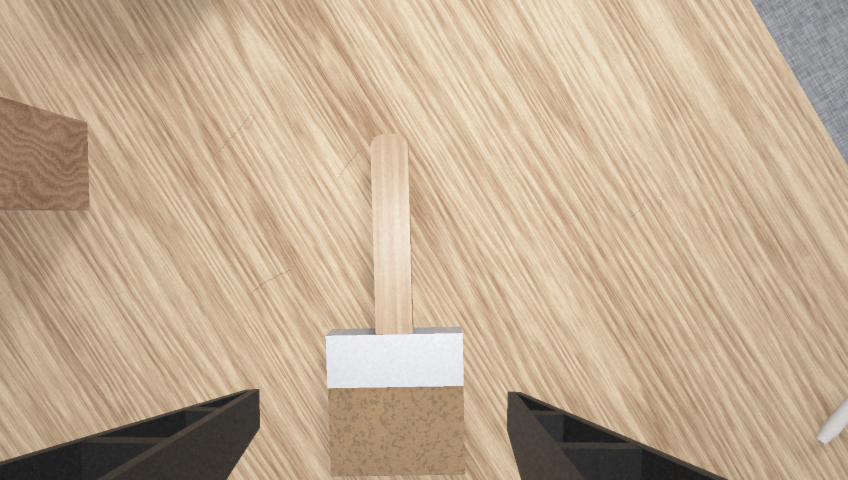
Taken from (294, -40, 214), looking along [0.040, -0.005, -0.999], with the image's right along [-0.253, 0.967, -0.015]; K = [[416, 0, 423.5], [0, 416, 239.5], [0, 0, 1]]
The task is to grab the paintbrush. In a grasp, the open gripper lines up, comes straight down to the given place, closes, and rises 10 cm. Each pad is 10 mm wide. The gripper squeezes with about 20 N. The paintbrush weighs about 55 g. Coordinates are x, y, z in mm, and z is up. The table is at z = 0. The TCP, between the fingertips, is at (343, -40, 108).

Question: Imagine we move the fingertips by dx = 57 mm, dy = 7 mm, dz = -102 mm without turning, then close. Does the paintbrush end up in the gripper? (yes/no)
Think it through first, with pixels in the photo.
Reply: Open fingertips: (327, 430) and (453, 431)
Their height above the table: 6 mm
Way in: a finger hits the paintbrush at (460, 446).
Answer: no

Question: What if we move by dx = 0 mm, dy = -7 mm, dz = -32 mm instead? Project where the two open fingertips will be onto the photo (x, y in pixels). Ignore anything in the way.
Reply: (278, 360) and (469, 362)

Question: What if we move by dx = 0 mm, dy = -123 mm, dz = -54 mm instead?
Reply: (12, 266) and (174, 267)

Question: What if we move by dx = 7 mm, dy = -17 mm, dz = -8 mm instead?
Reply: (204, 405) and (434, 407)

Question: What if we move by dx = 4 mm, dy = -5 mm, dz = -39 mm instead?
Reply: (289, 367) and (470, 368)

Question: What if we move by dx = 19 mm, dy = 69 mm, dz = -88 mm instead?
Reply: (467, 402) and (604, 403)

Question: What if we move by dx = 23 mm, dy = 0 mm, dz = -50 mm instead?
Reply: (299, 406) and (467, 408)

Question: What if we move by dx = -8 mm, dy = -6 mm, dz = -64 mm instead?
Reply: (313, 317) and (468, 318)
